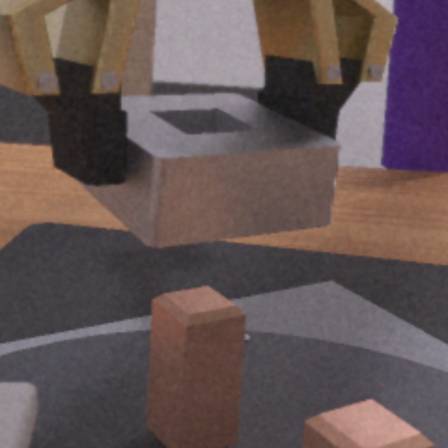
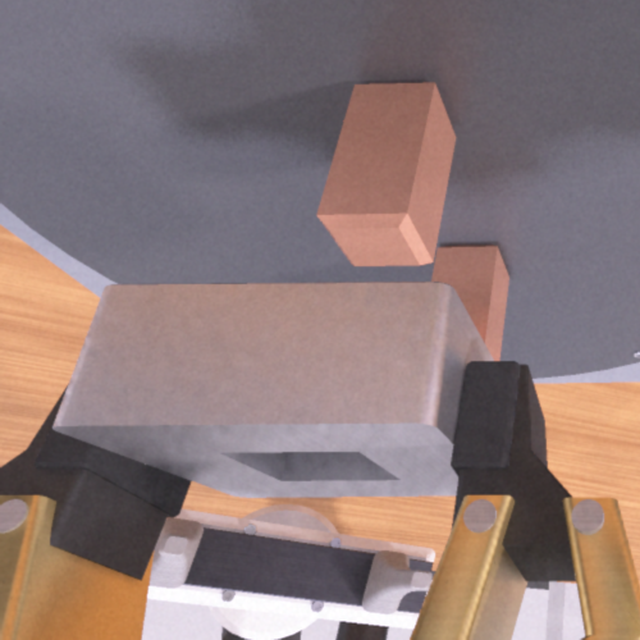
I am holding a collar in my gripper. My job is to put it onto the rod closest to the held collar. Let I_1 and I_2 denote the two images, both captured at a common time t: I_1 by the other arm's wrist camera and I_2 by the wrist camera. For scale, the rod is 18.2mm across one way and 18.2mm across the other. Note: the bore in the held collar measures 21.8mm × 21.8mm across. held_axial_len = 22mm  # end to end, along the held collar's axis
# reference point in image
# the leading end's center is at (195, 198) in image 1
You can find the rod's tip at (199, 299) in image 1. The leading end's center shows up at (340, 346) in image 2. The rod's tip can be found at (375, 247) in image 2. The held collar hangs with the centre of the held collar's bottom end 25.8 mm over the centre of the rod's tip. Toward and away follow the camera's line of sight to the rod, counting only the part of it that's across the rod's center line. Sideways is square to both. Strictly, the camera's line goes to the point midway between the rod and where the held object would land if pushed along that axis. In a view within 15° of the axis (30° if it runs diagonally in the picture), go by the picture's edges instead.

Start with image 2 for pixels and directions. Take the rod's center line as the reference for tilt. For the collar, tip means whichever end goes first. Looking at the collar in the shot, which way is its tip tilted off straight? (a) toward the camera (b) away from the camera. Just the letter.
a

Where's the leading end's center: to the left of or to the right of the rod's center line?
left

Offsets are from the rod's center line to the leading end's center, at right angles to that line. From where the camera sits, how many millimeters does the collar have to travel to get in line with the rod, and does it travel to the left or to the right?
2 mm, to the right

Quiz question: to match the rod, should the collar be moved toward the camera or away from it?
Away from it

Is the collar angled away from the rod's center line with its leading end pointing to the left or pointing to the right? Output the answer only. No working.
left

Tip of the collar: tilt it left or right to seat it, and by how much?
Right by 2°

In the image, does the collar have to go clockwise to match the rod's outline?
No.

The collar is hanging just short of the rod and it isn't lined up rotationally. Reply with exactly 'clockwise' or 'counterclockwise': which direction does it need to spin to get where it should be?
counterclockwise
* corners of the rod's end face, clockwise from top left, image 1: (163, 293), (207, 285), (236, 305), (189, 314)
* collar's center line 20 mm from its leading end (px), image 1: (202, 127)
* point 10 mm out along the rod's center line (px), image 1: (201, 263)
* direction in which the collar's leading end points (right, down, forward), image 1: [-0.10, 0.98, 0.18]
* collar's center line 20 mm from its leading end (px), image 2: (319, 456)
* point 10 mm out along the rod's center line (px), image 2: (366, 289)
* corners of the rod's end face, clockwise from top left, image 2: (328, 228), (398, 227), (420, 265), (354, 266)
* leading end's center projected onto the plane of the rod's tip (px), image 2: (369, 230)
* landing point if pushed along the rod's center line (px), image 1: (189, 290)
